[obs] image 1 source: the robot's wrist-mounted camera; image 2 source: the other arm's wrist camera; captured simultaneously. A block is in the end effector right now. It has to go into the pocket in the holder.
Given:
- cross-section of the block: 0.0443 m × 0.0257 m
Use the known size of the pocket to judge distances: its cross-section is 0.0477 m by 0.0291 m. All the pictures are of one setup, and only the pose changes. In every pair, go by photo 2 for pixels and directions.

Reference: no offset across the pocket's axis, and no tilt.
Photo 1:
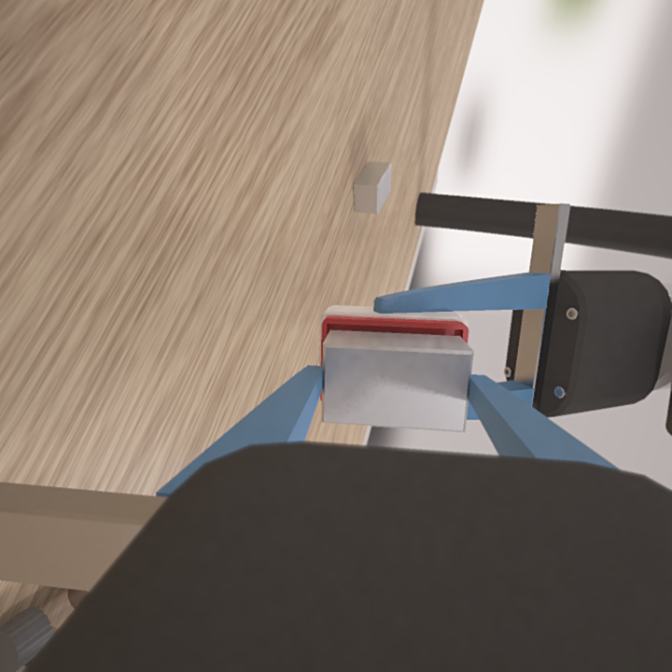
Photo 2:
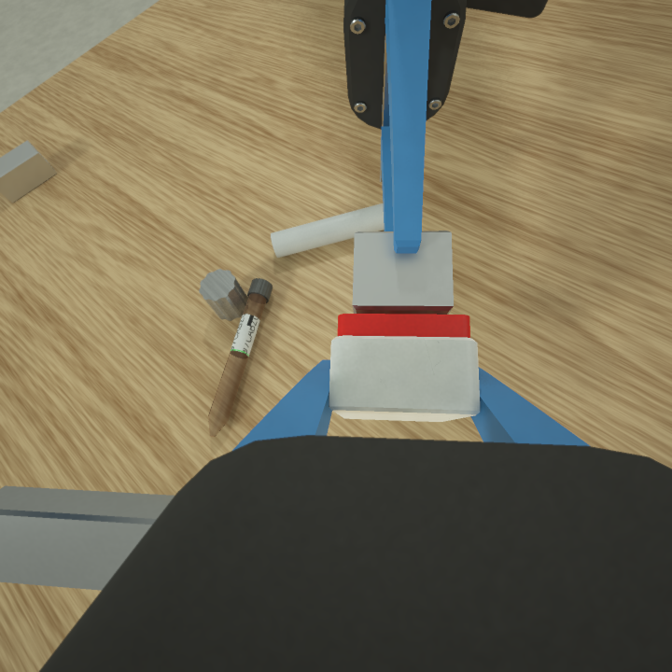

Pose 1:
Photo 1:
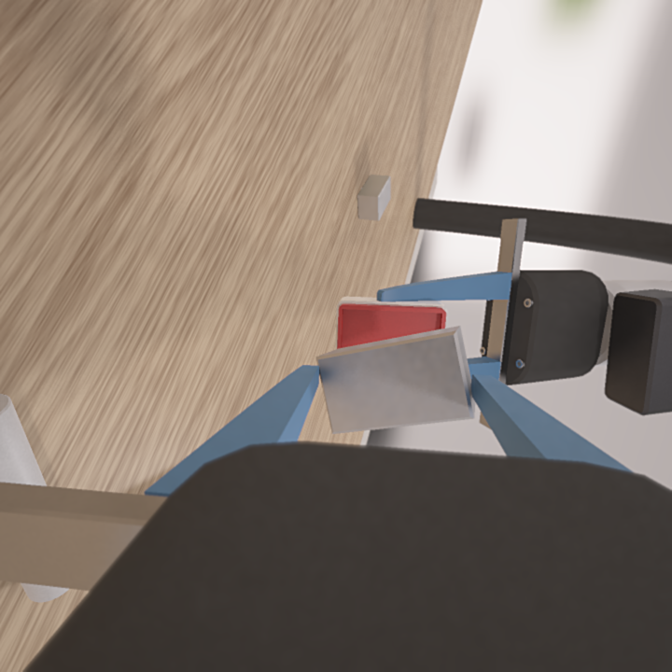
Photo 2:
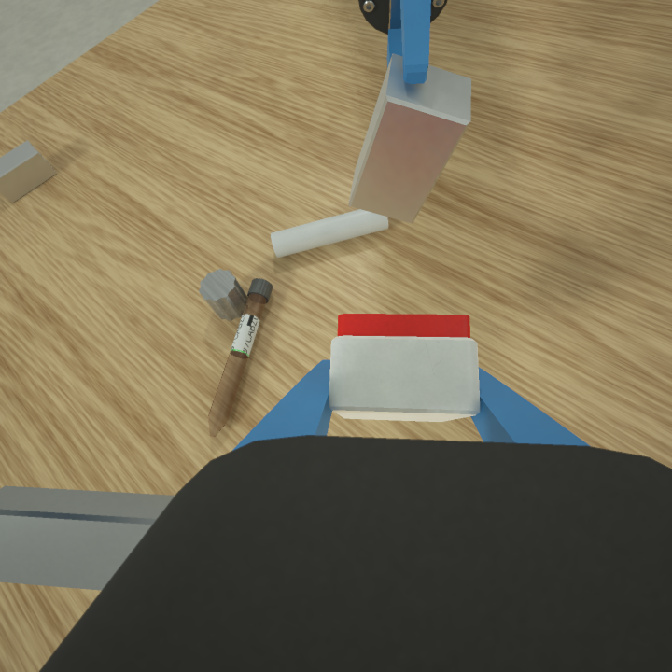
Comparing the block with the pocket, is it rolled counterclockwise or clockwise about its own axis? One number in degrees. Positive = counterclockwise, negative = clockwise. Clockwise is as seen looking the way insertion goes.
16
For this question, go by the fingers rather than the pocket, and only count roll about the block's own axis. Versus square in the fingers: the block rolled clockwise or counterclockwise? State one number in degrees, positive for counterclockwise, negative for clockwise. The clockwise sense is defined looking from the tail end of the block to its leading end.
15
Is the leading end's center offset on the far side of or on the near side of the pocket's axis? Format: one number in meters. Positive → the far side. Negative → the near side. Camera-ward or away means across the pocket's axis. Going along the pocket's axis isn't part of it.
-0.0026
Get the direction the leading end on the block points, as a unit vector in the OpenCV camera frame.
[-0.16, 0.88, -0.44]
